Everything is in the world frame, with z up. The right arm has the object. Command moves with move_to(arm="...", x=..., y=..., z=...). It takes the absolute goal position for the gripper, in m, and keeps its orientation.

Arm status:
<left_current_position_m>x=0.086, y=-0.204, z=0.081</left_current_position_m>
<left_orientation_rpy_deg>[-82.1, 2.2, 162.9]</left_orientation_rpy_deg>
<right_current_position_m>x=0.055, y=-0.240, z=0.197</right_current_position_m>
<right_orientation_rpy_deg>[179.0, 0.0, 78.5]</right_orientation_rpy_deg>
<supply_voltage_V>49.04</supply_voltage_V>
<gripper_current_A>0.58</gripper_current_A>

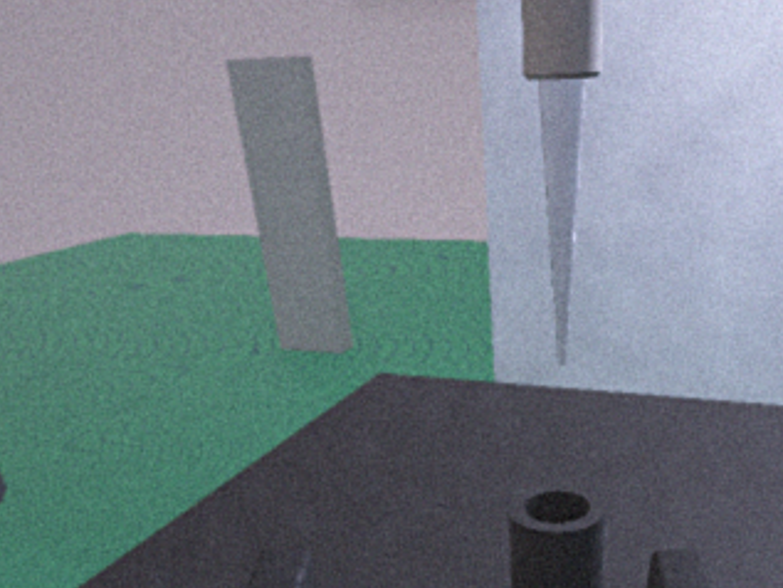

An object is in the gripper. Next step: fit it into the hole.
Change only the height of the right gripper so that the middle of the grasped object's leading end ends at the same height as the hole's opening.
move_to(arm="right", x=0.055, y=-0.240, z=0.161)
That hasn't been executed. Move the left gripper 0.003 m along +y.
move_to(arm="left", x=0.086, y=-0.201, z=0.081)
